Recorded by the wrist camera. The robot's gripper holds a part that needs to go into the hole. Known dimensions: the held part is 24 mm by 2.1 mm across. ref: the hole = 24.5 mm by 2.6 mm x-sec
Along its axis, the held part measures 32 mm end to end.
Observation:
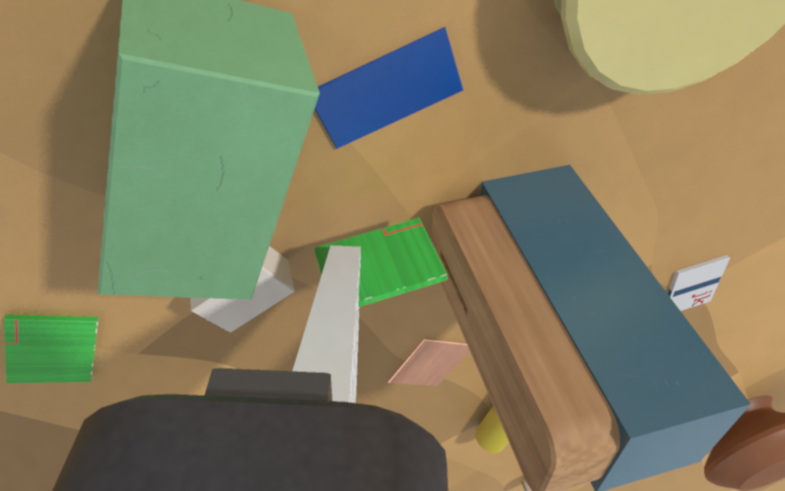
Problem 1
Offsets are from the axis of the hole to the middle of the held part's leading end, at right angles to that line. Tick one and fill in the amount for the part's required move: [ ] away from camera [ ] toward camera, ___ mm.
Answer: Away from camera, 12 mm
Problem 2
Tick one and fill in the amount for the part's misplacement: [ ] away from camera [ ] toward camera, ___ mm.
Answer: Toward camera, 12 mm
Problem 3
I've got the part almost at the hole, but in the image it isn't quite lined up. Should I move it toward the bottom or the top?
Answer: bottom
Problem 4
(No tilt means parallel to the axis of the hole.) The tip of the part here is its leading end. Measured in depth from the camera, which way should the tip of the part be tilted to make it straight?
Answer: Away from the camera
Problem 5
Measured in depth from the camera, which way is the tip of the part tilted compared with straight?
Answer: Toward the camera
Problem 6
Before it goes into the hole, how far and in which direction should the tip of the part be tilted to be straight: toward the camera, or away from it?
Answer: 4° away from the camera
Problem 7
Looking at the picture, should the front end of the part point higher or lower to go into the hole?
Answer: lower
